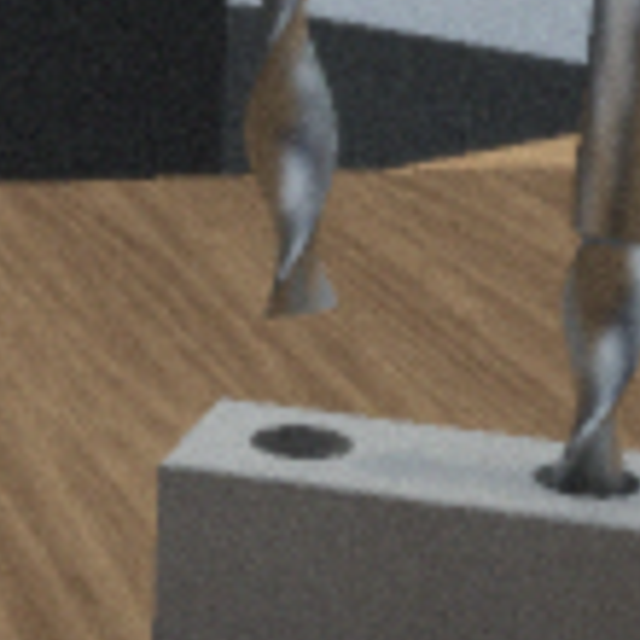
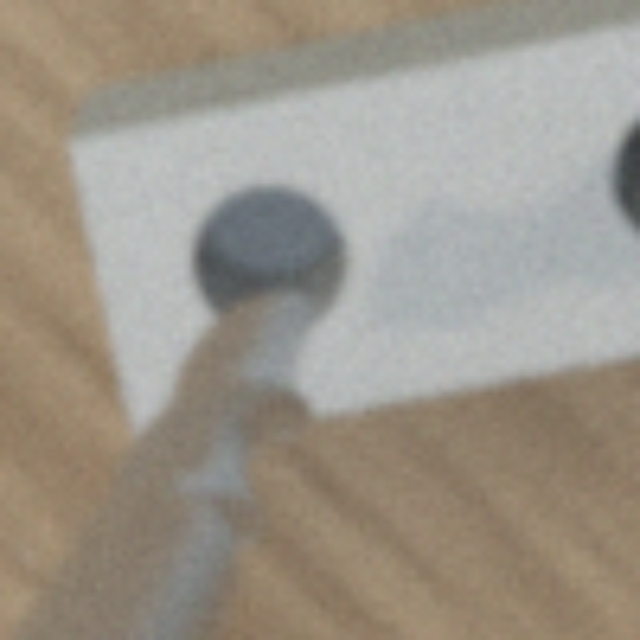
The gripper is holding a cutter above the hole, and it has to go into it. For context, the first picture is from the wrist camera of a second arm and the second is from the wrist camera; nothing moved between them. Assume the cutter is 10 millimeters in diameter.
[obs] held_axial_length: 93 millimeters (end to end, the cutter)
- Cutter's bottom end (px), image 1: (300, 310)
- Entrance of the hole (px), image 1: (301, 442)
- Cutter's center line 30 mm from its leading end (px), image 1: (285, 42)
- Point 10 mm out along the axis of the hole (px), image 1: (306, 360)
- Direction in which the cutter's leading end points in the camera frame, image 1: [0.09, 0.95, 0.31]
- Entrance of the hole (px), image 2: (269, 261)
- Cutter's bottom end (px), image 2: (270, 350)
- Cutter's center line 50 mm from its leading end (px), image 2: (161, 558)
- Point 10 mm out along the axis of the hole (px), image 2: (269, 290)
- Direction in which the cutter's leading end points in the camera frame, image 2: [0.20, -0.10, 0.97]
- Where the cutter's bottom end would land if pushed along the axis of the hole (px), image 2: (272, 299)
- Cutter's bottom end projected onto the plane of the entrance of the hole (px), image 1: (291, 449)

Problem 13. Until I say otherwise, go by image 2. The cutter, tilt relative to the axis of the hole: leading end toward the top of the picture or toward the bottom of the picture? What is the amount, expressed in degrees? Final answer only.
0°

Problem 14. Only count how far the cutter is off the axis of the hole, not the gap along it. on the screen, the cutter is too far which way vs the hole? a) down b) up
a

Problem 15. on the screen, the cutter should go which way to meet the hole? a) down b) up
b

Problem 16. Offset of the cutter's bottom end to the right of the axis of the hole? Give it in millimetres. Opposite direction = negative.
0.2

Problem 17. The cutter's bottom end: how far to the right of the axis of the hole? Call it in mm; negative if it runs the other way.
0.2
